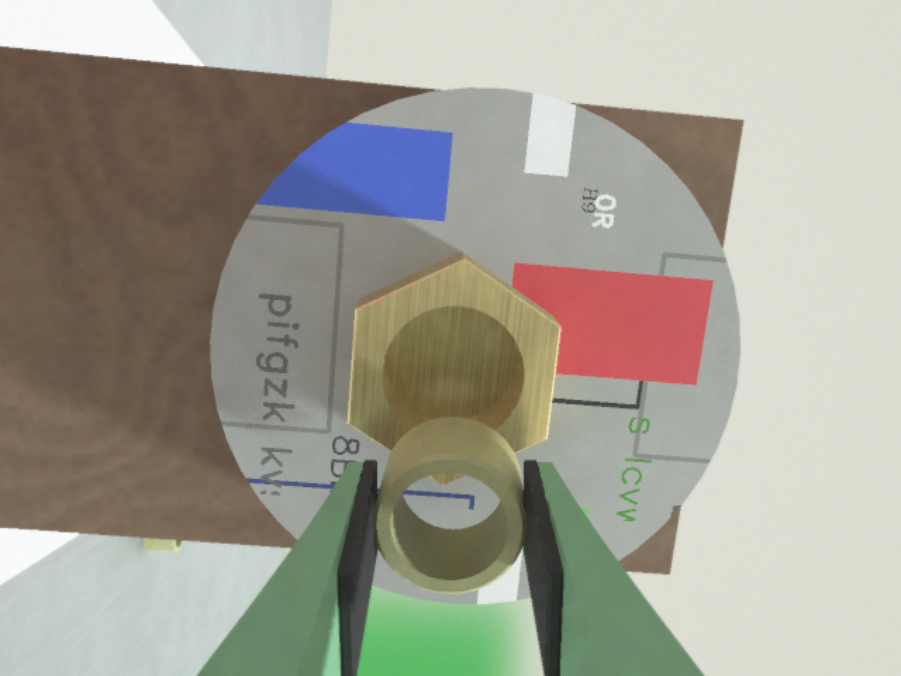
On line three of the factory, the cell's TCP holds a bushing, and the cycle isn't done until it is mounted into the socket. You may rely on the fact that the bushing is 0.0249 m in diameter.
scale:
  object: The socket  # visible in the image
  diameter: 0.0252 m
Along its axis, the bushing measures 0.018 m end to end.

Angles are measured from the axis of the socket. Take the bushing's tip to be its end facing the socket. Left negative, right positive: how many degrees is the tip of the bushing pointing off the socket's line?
4°
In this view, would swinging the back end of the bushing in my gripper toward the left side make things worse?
Yes
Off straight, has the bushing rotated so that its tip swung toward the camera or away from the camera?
Toward the camera
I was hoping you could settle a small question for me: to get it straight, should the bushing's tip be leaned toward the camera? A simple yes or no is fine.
No
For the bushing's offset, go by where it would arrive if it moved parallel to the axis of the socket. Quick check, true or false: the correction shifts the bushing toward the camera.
True
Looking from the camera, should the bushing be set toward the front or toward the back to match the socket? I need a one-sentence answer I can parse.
It should be set toward the front.
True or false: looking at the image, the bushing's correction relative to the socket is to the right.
True
